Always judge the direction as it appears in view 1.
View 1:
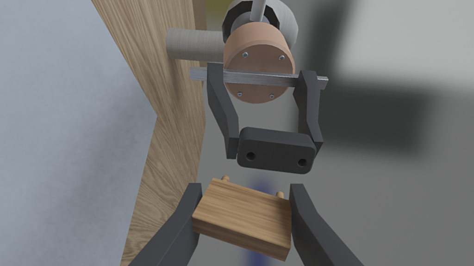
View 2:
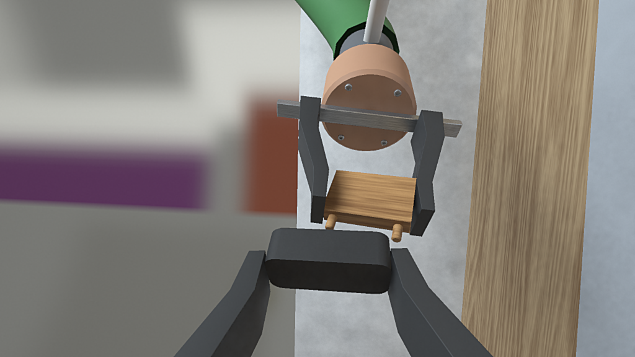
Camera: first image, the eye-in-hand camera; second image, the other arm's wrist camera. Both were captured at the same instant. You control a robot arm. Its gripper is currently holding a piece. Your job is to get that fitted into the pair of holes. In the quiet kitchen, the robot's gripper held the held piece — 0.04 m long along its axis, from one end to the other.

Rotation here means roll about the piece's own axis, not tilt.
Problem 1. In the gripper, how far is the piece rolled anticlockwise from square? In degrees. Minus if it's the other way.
-12
